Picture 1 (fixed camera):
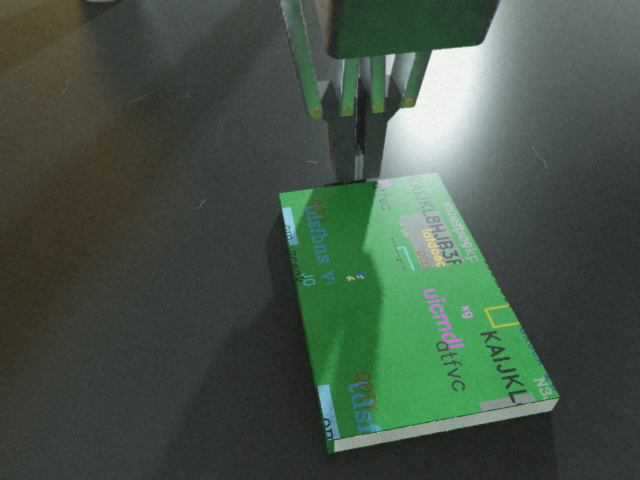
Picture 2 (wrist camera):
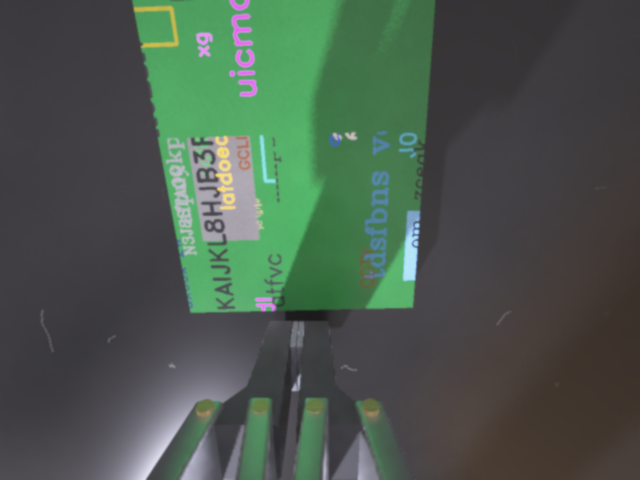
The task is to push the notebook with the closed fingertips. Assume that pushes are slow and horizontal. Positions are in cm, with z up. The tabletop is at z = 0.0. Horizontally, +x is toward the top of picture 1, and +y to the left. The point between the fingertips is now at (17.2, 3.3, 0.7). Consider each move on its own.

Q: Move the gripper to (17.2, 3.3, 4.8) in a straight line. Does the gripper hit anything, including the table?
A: No.

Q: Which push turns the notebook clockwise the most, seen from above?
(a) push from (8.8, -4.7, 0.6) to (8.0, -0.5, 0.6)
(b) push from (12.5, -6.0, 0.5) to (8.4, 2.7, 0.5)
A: (a)

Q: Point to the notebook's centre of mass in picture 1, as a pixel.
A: (393, 285)

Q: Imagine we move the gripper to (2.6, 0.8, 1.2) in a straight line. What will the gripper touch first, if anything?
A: The notebook

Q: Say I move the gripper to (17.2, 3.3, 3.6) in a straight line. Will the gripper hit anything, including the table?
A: No

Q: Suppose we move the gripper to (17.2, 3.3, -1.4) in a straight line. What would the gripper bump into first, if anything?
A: The table
